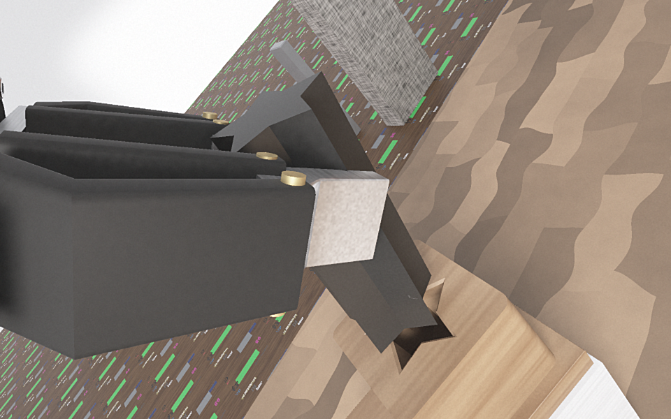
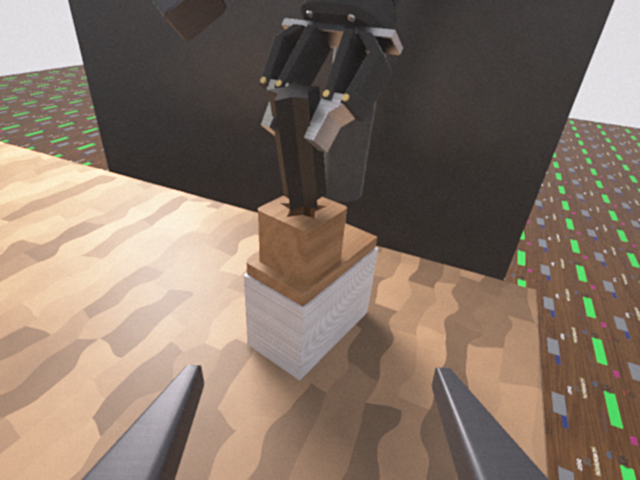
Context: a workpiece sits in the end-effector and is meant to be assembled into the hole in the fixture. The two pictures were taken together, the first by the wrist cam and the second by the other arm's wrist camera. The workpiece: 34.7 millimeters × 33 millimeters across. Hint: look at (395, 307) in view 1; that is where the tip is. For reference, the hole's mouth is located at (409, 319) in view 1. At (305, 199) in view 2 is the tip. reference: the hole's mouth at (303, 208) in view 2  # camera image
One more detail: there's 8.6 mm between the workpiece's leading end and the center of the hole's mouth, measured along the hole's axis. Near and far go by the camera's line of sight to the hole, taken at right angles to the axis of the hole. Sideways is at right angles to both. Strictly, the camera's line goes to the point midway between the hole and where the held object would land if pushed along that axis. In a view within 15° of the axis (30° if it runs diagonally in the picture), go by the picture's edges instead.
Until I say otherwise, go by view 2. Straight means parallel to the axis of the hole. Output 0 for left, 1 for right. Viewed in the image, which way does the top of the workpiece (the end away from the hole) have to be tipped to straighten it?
1
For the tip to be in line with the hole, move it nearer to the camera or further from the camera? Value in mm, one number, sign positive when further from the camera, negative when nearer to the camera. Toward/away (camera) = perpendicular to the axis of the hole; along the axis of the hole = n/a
0.5
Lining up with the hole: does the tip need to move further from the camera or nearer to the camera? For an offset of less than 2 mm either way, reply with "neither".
neither
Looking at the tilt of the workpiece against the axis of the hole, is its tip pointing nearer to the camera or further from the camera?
further
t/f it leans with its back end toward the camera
true
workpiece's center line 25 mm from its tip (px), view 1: (366, 264)
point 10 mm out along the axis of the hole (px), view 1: (395, 307)
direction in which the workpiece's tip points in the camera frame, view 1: [0.46, 0.70, 0.55]
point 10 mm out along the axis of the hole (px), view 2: (303, 197)
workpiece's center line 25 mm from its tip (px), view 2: (302, 171)
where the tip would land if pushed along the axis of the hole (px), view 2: (304, 208)
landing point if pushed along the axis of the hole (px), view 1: (407, 318)
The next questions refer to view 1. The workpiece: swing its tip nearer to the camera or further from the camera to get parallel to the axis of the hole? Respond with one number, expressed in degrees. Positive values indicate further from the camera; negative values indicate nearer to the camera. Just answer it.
-1
